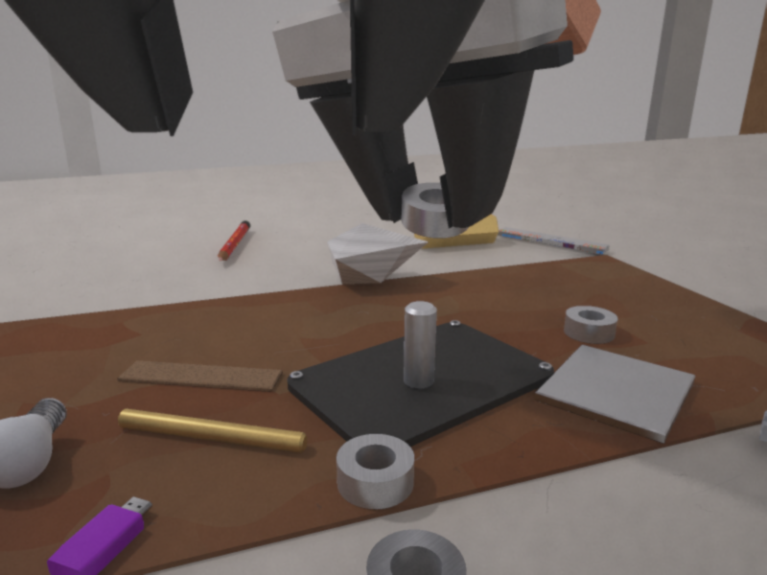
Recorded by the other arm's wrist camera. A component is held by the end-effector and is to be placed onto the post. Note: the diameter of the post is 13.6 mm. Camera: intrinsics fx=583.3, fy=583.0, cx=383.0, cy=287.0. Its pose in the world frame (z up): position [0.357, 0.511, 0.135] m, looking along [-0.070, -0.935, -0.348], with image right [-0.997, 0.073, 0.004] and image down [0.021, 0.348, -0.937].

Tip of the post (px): (420, 305)
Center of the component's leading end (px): (435, 222)
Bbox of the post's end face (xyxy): [408, 301, 433, 310]
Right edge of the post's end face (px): (433, 306)
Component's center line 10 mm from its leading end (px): (437, 198)
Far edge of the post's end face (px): (421, 301)
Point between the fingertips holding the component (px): (434, 217)
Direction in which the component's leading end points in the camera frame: [-0.02, 0.83, 0.55]
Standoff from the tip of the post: 37.9 mm
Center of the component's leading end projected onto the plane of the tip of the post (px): (432, 311)

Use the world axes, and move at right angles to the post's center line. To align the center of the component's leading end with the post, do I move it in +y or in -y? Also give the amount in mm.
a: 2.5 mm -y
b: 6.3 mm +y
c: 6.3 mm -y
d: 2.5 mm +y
c

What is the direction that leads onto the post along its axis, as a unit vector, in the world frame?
[0.00, 0.00, -1.00]

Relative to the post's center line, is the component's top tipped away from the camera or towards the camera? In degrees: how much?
Towards, 13°

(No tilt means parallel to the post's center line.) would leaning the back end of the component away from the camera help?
yes

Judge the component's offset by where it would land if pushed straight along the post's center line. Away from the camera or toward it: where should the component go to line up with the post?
Away from it

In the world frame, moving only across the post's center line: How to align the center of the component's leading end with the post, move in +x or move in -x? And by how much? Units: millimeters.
+x, 3.8 mm

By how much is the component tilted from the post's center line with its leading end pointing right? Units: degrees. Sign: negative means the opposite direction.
-2

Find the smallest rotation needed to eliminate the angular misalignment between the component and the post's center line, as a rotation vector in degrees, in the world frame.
[13, 0, 0]

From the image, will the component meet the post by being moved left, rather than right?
Yes

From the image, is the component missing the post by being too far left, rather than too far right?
No
